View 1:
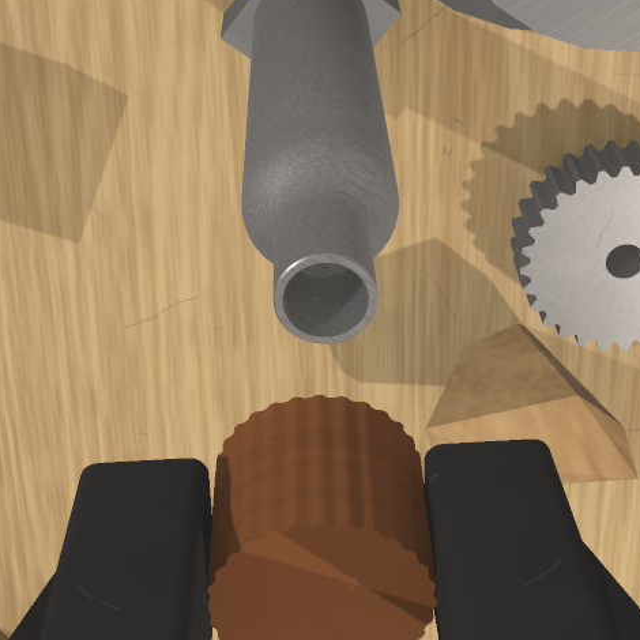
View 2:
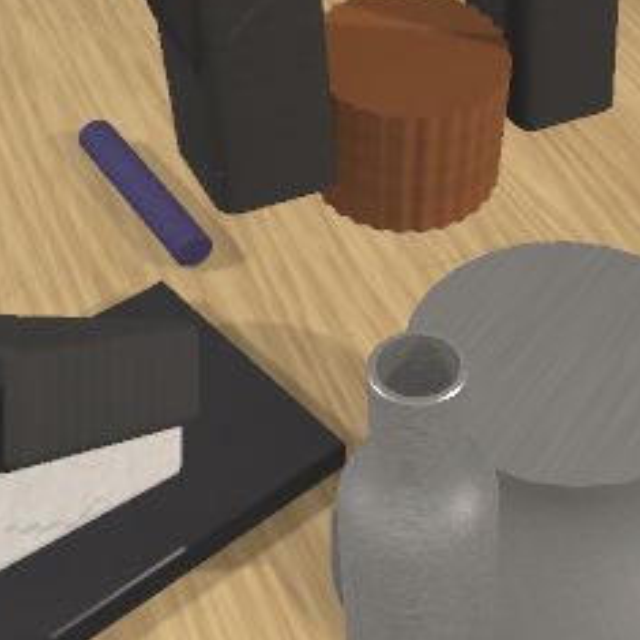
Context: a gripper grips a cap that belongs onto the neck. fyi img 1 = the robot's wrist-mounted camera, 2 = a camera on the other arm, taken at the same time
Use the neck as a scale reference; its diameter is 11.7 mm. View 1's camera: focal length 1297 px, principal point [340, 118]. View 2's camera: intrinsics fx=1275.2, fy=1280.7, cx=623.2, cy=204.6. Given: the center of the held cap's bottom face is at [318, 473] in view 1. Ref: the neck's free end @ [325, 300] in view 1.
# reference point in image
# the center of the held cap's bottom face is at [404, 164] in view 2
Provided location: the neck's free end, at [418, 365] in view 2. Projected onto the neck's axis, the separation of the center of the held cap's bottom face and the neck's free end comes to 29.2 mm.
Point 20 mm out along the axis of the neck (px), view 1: [331, 409]
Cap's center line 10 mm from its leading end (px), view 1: [320, 561]
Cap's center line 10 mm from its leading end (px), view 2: [408, 86]
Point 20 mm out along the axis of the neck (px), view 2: [418, 231]
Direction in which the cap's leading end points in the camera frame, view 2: [-0.15, 0.70, 0.70]
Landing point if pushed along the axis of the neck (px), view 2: [406, 370]
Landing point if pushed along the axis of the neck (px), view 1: [312, 301]
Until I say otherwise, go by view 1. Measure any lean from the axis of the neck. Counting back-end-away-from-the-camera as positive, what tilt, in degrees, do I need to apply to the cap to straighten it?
-7 degrees
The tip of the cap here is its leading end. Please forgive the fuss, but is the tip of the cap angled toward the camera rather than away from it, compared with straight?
Yes
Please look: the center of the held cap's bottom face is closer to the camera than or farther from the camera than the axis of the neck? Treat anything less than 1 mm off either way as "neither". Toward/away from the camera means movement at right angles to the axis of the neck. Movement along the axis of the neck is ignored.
neither
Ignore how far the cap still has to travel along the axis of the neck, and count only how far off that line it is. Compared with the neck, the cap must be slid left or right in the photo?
Right
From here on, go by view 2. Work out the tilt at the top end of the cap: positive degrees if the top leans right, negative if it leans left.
+2°
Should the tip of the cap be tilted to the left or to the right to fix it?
The tip should be tilted to the right.
